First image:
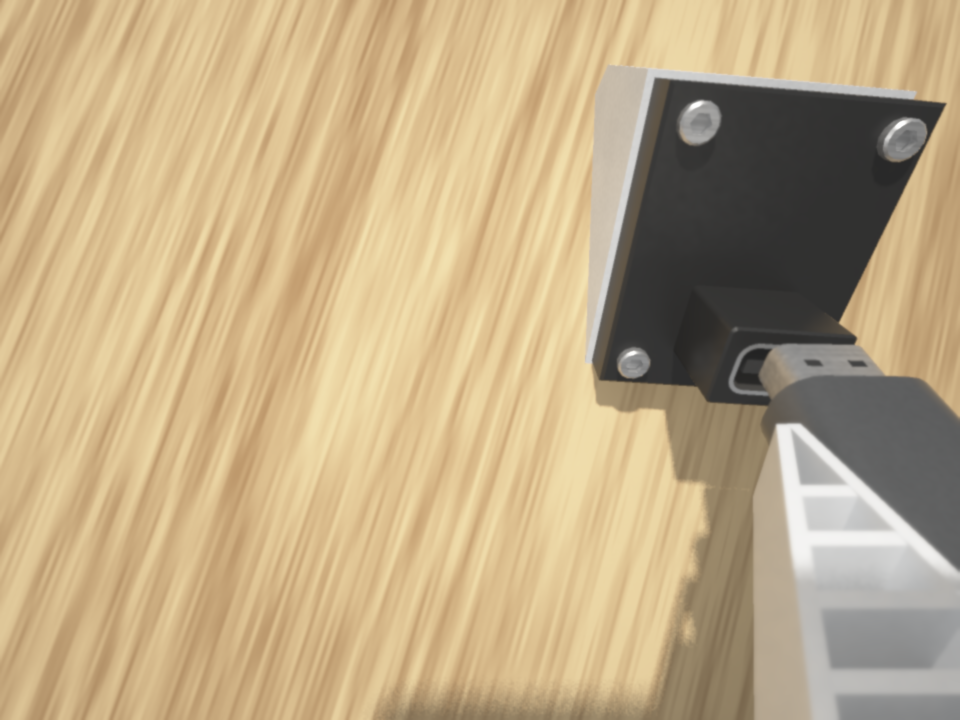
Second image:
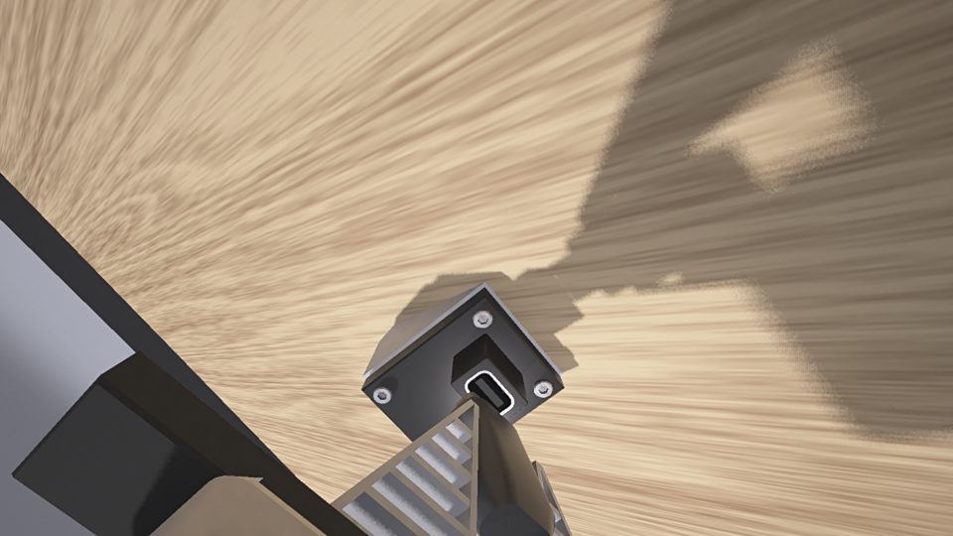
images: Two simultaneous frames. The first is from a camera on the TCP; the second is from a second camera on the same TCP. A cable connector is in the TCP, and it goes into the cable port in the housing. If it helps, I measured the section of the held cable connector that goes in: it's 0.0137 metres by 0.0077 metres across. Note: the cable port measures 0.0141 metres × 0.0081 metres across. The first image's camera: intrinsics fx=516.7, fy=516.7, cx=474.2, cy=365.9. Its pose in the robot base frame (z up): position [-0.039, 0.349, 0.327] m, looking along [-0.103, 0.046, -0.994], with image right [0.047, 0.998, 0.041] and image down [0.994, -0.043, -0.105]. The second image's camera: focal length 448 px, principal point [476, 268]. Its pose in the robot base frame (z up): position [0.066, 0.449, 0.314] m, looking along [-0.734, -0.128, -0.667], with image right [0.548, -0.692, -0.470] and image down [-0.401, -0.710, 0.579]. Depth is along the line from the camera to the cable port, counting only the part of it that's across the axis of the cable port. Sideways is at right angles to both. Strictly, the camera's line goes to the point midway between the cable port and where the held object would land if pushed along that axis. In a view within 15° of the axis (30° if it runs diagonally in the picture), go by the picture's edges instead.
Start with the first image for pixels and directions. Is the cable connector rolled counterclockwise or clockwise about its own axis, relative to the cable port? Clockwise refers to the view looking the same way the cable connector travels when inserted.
Counterclockwise

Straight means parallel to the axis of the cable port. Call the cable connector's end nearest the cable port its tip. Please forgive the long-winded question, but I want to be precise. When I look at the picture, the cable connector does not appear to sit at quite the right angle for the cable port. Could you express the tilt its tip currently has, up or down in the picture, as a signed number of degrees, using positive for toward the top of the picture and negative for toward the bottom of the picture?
+8°

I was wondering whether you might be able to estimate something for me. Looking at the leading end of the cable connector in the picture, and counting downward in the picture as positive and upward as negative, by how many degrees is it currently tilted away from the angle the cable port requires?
-8°

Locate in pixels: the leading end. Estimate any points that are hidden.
[809, 363]

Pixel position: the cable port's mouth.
[779, 371]

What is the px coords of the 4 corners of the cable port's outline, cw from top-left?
[746, 346], [832, 352], [811, 394], [729, 389]

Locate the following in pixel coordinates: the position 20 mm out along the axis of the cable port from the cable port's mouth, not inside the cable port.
[856, 452]

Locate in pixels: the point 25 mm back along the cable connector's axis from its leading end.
[910, 508]

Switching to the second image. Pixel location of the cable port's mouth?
[489, 394]

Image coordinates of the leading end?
[477, 413]

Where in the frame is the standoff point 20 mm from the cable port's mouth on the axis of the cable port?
[492, 436]

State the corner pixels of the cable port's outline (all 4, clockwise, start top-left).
[464, 385], [485, 369], [515, 402], [493, 417]

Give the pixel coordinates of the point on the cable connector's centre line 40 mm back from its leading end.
[506, 507]

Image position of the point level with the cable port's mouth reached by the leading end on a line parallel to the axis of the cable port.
[477, 403]

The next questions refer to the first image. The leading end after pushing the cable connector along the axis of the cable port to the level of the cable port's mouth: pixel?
[791, 346]
